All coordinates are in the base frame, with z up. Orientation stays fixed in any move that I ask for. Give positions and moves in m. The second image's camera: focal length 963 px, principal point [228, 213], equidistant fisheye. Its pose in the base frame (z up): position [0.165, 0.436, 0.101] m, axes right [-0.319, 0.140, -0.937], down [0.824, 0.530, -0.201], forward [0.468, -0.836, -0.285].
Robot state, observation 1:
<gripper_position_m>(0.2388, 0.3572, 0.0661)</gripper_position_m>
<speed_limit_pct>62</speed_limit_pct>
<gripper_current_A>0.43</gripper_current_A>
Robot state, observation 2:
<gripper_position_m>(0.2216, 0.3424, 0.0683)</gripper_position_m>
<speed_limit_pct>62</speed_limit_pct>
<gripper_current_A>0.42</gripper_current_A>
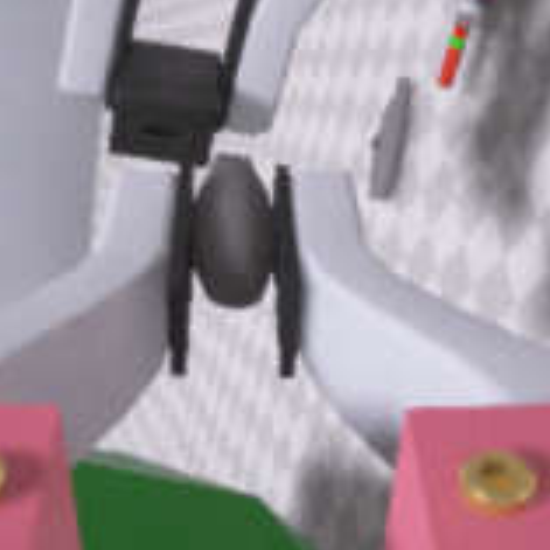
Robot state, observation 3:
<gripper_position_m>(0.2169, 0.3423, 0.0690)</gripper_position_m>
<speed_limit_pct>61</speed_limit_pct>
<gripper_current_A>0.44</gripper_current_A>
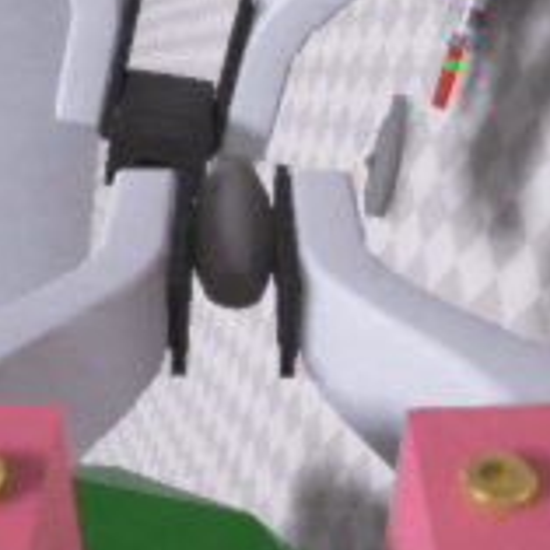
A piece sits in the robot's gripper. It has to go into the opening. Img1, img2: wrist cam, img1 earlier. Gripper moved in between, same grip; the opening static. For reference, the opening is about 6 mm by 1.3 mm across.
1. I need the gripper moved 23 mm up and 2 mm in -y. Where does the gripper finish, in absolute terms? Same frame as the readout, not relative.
(0.2169, 0.3403, 0.0920)
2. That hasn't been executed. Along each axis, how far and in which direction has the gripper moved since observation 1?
(-0.0219, -0.0149, 0.0029)
